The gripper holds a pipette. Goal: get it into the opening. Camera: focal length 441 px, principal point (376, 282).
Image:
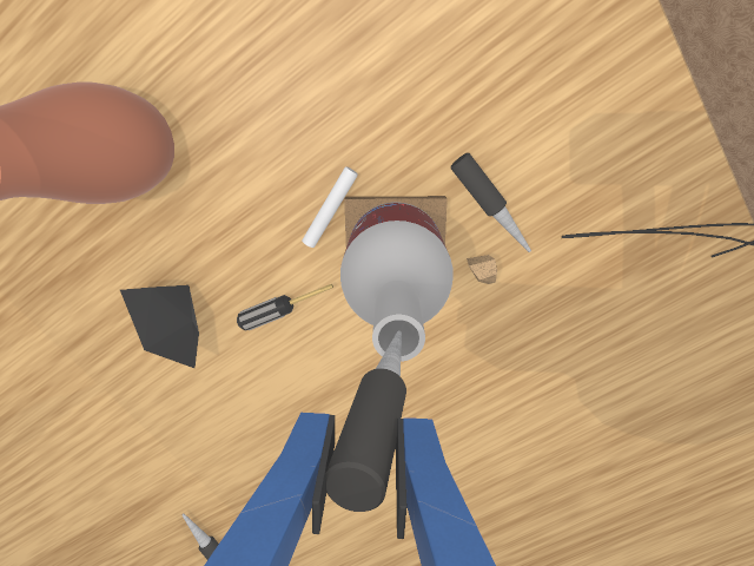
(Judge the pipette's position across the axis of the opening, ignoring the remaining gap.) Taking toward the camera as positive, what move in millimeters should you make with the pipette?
-3.9 mm
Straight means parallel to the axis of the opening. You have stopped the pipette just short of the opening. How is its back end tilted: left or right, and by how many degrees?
Left, 9°
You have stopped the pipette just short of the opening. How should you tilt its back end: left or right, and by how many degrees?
Right, 9°
